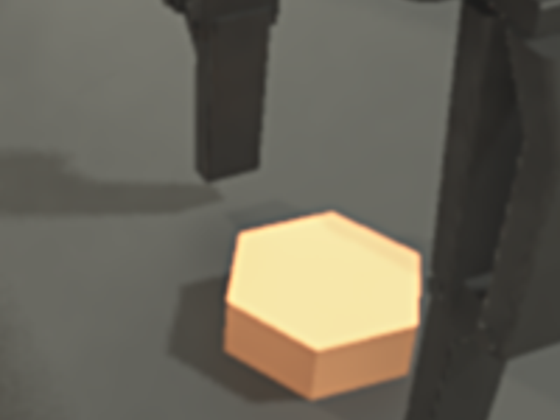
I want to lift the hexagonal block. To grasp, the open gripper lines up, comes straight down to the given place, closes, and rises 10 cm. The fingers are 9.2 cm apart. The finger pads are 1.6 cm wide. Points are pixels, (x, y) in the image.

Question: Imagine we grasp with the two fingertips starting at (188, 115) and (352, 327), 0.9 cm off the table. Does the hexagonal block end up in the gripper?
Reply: No
